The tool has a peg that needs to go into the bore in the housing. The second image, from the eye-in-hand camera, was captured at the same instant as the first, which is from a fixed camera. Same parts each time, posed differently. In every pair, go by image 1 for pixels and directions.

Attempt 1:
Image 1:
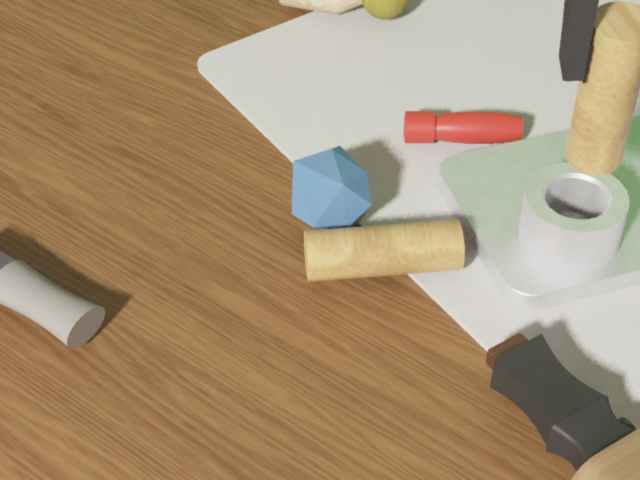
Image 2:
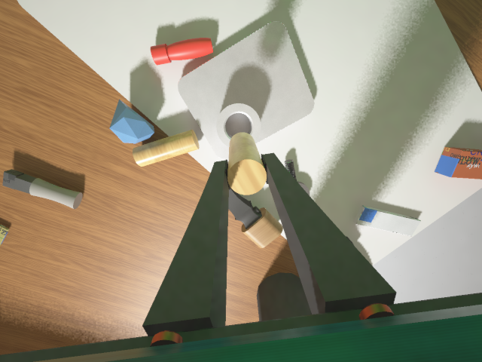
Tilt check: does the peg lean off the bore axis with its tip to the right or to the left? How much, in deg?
0°
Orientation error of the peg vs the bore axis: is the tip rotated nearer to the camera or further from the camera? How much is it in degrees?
5° further
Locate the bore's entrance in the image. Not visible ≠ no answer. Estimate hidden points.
(576, 195)

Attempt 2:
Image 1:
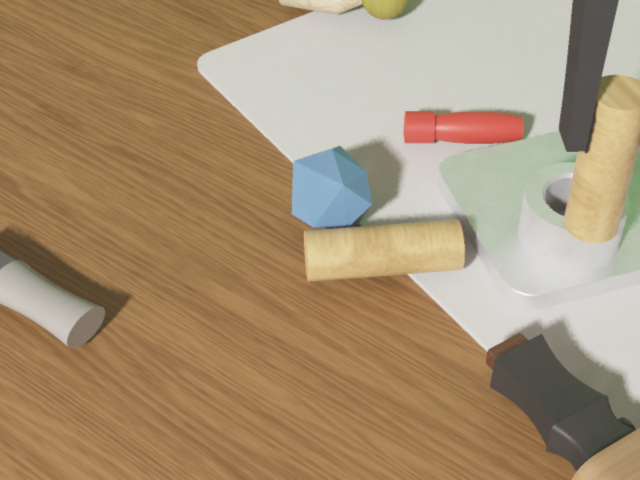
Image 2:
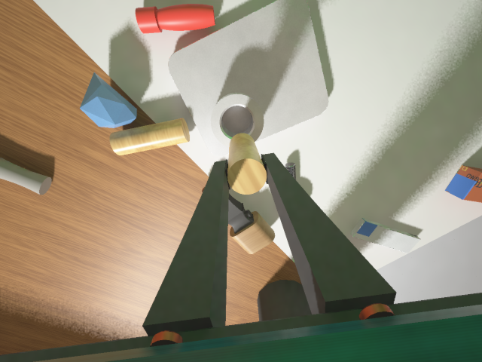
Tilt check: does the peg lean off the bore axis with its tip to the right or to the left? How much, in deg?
0°
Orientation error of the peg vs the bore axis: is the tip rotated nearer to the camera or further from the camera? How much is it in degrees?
1° nearer
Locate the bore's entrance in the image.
(576, 195)
